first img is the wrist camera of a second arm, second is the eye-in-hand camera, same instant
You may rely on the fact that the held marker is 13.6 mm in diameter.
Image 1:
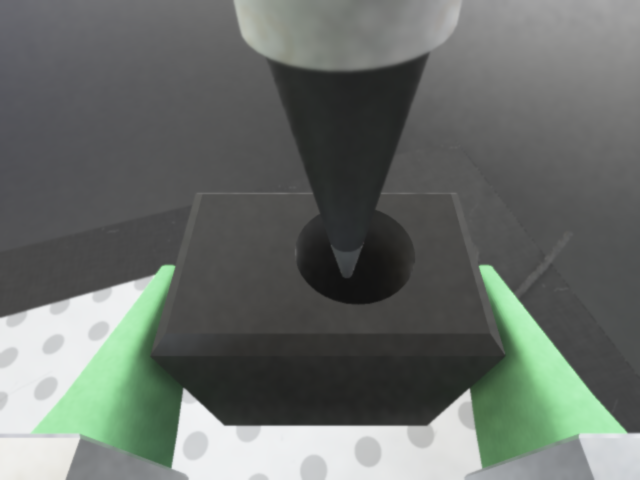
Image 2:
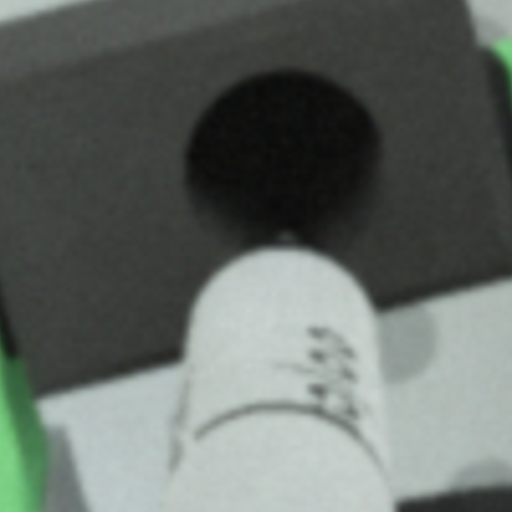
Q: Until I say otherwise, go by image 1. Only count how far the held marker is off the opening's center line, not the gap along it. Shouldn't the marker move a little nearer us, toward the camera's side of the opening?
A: No
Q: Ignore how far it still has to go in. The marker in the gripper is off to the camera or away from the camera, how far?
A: To the camera, 5.6 mm.
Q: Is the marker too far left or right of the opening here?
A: left
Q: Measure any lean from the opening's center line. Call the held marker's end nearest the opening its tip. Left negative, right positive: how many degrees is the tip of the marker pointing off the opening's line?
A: 3°
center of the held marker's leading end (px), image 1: (346, 273)
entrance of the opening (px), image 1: (354, 250)
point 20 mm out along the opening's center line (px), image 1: (367, 139)
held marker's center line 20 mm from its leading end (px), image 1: (346, 156)
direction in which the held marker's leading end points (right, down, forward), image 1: [0.05, 0.60, 0.80]
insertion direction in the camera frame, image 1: [0.00, 0.60, 0.80]
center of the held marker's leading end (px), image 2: (285, 242)
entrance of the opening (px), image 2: (285, 170)
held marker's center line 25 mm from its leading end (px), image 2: (283, 317)
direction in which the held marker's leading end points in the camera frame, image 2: [0.10, -0.24, 0.97]
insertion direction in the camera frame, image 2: [0.05, -0.23, 0.97]
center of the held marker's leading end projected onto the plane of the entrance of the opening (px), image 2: (284, 235)
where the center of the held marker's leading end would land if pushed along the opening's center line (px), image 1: (345, 283)
